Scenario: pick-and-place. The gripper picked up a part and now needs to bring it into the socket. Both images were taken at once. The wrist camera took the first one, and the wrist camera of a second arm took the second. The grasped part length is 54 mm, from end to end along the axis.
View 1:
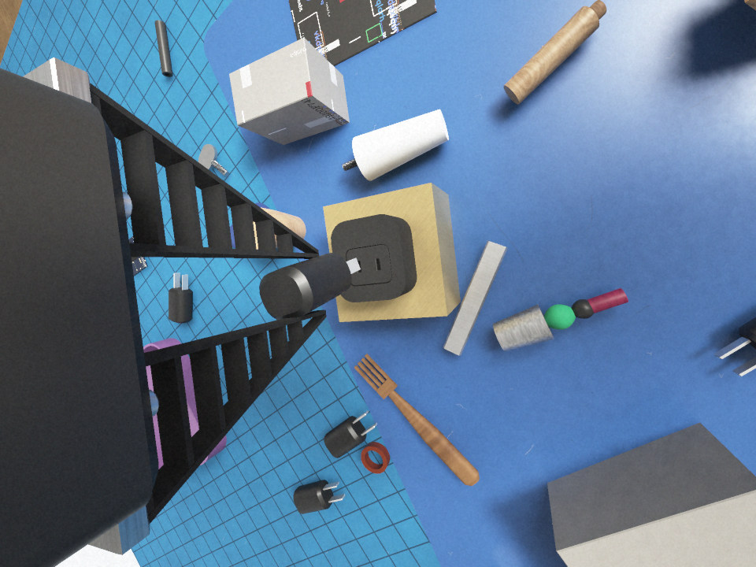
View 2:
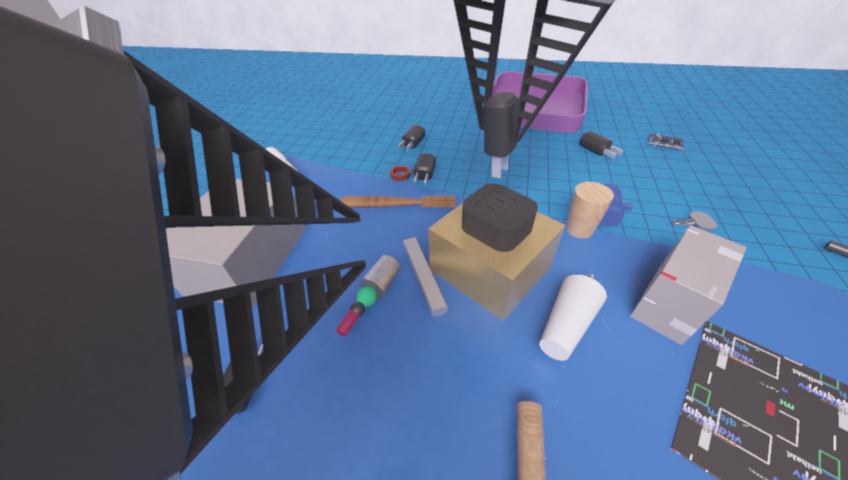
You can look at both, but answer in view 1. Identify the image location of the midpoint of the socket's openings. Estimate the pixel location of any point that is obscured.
(368, 265)

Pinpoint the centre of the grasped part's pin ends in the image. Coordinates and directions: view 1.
(347, 267)

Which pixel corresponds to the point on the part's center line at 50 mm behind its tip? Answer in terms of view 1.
(286, 293)

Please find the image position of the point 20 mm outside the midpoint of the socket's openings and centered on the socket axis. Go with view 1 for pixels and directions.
(353, 268)

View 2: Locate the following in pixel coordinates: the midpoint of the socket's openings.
(495, 203)

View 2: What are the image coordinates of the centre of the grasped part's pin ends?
(499, 173)

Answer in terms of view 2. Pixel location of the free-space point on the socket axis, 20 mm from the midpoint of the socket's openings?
(498, 182)

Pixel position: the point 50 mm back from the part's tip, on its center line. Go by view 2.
(501, 102)

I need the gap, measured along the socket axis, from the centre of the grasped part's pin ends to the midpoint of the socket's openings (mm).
29 mm

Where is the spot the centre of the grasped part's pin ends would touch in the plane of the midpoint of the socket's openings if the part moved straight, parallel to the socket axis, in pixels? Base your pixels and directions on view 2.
(495, 204)

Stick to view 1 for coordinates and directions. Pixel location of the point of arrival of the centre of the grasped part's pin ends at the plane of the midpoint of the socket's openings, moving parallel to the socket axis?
(370, 264)

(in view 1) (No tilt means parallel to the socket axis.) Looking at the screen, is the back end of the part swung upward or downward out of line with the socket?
downward

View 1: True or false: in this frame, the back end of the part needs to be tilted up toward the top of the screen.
True

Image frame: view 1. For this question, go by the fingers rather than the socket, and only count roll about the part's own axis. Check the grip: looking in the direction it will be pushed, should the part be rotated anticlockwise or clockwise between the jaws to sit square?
It should be rotated clockwise between the jaws.

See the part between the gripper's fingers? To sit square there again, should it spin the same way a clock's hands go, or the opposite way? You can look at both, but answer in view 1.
It should spin the same way as a clock's hands, by 11°.

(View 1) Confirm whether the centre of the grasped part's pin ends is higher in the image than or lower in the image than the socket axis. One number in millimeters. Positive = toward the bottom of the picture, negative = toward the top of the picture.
-1

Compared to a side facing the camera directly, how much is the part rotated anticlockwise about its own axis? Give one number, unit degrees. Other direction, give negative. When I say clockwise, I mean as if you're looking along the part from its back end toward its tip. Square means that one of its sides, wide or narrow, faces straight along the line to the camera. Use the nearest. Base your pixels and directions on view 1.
-3

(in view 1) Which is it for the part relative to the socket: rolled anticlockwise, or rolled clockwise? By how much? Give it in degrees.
Anticlockwise, 11°

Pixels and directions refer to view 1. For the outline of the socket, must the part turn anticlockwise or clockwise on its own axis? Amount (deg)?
Clockwise, 11°

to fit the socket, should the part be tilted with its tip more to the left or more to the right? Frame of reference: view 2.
left
